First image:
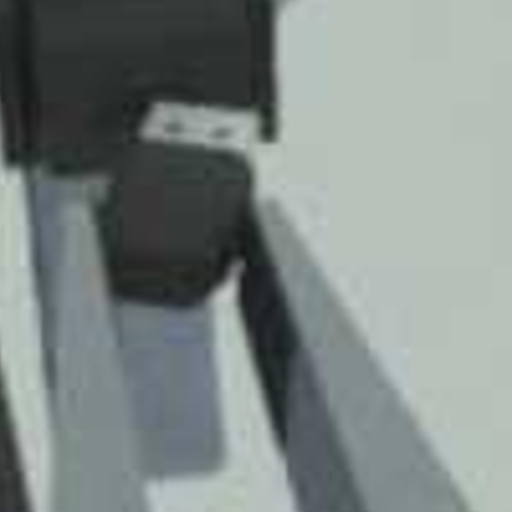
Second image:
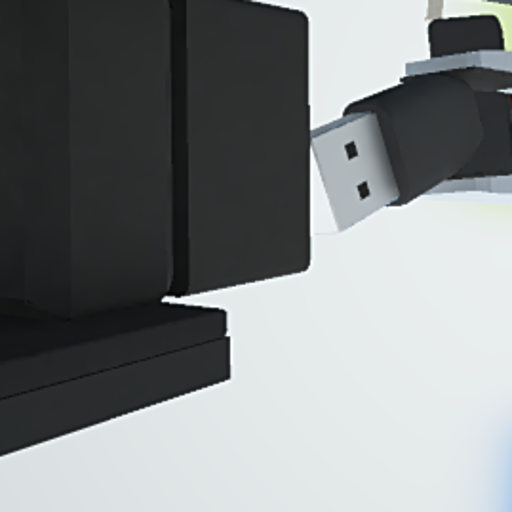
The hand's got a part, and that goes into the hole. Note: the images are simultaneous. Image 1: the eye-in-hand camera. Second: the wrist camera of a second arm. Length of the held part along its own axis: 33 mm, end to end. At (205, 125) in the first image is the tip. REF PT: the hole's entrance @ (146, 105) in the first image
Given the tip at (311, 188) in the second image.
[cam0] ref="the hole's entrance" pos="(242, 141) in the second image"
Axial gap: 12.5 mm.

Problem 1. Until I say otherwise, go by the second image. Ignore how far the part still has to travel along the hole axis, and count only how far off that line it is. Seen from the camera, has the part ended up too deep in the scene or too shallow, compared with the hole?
Too deep
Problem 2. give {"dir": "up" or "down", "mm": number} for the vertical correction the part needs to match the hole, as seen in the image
{"dir": "up", "mm": 5.3}
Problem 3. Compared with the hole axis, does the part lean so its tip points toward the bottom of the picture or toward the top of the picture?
Down
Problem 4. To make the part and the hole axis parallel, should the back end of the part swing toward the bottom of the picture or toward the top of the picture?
Down
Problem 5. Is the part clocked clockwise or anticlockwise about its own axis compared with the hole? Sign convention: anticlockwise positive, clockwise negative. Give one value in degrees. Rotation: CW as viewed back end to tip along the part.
-5
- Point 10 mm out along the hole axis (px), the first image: (156, 145)
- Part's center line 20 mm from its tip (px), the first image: (174, 213)
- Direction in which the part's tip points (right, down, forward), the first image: [0.26, -0.47, 0.84]
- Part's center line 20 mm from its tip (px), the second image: (411, 137)
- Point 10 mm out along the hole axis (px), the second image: (316, 141)
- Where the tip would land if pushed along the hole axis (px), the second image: (219, 195)
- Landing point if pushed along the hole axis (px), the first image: (190, 76)
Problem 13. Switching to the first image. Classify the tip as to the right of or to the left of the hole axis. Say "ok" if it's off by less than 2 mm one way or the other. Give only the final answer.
Right
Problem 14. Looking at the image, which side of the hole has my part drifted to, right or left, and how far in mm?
Right, 6.0 mm
